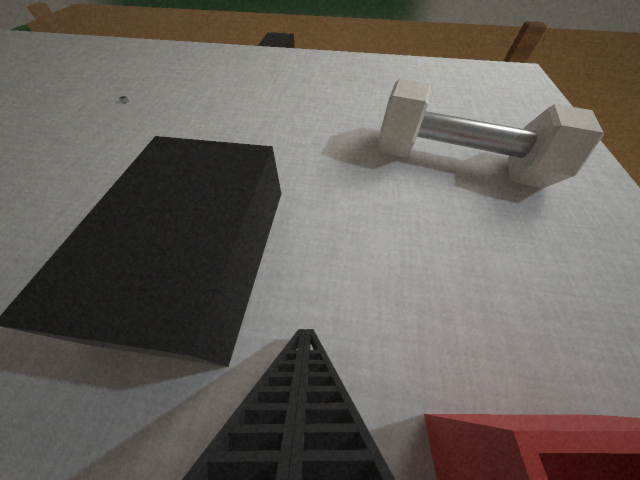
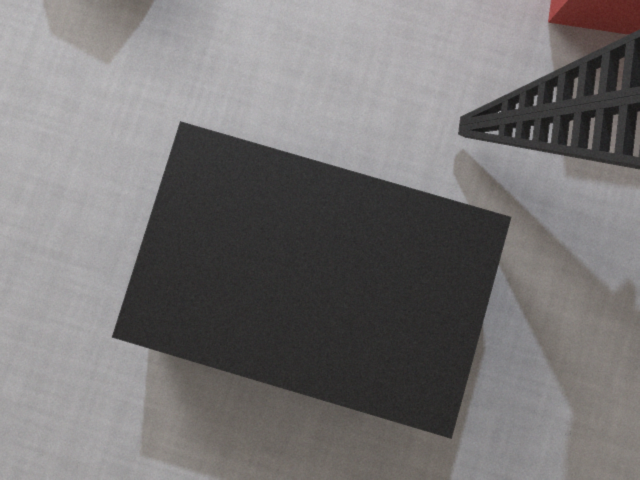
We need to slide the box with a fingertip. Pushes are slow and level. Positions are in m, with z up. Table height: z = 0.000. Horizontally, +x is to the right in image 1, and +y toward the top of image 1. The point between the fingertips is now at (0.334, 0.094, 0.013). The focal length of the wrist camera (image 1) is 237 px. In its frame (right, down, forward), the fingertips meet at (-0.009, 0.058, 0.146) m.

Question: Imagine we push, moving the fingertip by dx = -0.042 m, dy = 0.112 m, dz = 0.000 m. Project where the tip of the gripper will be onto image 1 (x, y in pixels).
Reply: (262, 198)

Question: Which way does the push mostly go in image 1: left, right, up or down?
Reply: up

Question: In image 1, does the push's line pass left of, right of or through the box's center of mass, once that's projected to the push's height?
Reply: Right of it

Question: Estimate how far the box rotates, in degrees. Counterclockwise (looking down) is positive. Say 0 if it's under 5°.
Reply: 11

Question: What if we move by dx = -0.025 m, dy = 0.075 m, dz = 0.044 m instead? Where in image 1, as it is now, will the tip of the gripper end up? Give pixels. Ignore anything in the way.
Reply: (266, 193)
